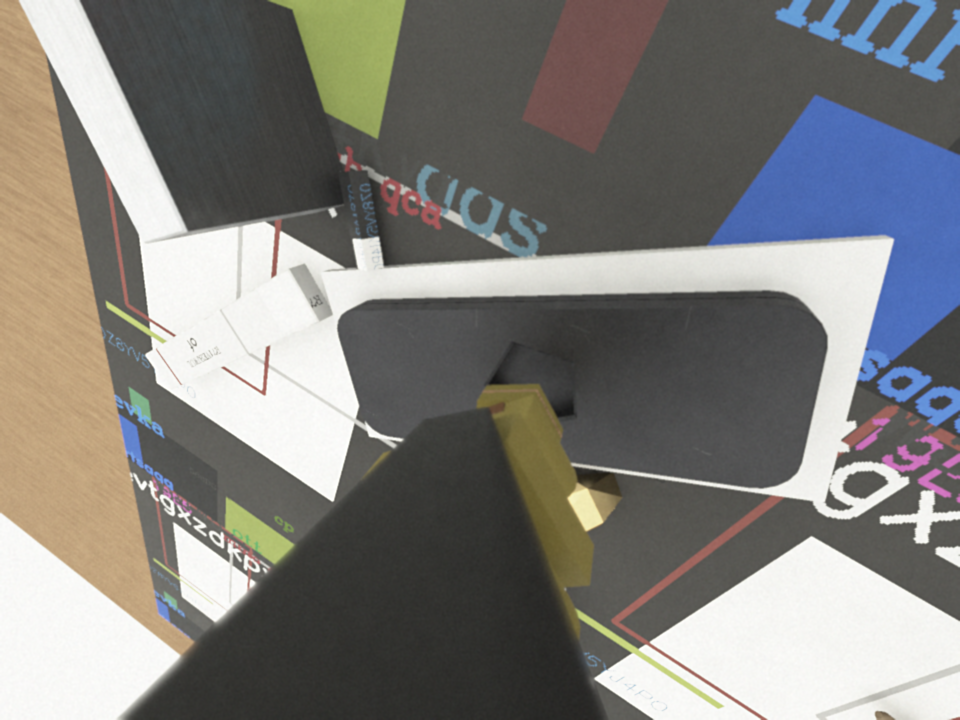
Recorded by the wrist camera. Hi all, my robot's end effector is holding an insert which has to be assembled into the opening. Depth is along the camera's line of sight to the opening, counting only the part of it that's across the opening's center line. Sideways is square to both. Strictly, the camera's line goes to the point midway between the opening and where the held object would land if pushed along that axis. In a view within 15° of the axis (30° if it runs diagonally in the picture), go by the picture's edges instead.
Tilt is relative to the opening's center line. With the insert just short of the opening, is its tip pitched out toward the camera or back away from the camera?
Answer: Back away from the camera

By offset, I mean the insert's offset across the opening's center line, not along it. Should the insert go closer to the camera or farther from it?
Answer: Closer

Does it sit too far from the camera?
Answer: Yes.

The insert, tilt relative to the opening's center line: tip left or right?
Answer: Left

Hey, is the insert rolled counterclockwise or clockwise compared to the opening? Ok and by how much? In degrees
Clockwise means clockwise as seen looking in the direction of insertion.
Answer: Counterclockwise, 22°

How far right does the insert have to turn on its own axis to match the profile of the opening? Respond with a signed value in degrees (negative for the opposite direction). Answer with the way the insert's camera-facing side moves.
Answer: 22

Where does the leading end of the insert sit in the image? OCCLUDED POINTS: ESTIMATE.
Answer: (519, 415)

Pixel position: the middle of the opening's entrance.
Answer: (532, 388)

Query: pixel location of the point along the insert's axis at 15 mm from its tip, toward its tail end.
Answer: (505, 445)

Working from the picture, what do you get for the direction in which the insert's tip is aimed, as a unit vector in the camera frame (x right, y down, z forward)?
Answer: [0.32, -0.43, 0.85]

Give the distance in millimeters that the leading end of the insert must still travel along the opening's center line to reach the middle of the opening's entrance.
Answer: 12.1 mm

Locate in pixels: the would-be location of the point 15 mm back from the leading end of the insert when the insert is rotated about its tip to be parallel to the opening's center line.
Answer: (502, 445)

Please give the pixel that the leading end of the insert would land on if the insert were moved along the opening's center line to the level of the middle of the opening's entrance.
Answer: (531, 394)

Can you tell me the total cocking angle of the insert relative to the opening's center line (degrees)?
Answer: 4°
